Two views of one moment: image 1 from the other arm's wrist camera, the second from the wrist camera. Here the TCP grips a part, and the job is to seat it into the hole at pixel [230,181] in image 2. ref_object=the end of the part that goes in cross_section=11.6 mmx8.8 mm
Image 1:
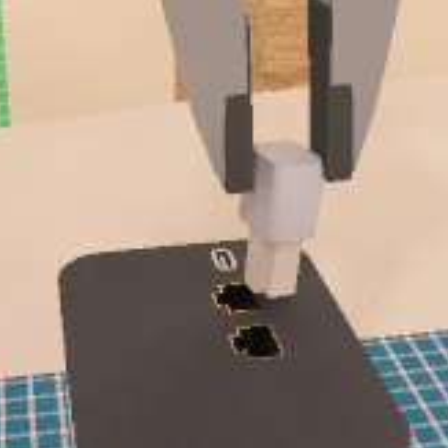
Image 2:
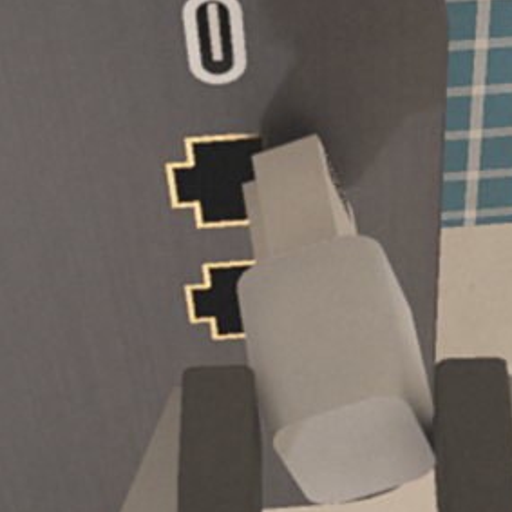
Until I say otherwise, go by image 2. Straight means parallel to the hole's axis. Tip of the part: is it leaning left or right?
Left.
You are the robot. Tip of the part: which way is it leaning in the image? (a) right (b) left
b
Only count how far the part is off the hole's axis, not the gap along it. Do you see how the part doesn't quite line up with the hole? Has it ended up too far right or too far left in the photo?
It's ended up too far right.
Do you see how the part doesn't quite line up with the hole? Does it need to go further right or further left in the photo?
It needs to go further left.
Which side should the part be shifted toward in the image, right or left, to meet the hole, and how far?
Left, 7.1 mm
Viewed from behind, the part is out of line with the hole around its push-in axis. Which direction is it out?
Counterclockwise
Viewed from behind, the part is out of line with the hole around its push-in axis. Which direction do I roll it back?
Clockwise
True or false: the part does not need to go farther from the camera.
False
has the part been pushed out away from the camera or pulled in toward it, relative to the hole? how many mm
pulled in toward the camera, 1.3 mm
